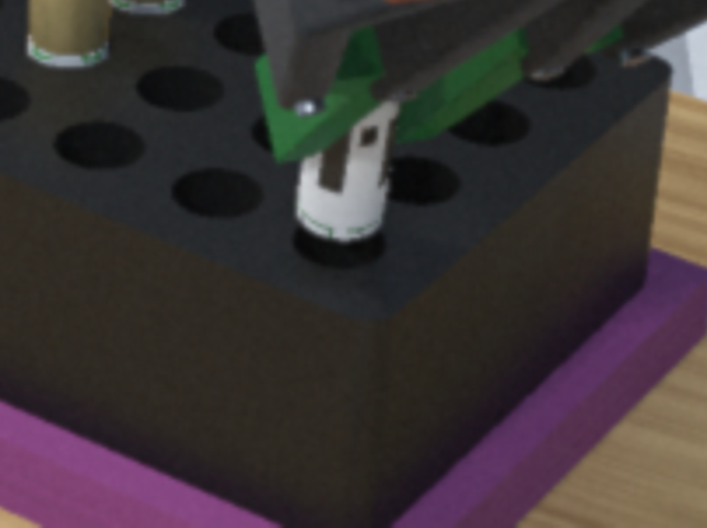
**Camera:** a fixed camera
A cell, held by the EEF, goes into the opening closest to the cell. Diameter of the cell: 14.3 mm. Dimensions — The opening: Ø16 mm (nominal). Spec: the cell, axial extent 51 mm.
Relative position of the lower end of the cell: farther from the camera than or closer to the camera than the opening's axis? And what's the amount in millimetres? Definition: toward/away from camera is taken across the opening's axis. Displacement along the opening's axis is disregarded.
1 mm farther

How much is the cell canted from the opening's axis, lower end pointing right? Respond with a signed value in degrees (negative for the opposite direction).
-3
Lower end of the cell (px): (339, 213)
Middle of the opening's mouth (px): (339, 242)
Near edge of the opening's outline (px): (336, 268)
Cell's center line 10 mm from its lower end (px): (346, 166)
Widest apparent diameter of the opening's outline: 94 px
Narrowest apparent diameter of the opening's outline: 52 px
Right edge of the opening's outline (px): (386, 246)
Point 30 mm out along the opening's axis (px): (352, 88)
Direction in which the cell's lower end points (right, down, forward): [-0.15, 0.85, 0.50]
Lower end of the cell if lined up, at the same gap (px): (341, 216)
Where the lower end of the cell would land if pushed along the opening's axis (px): (336, 239)
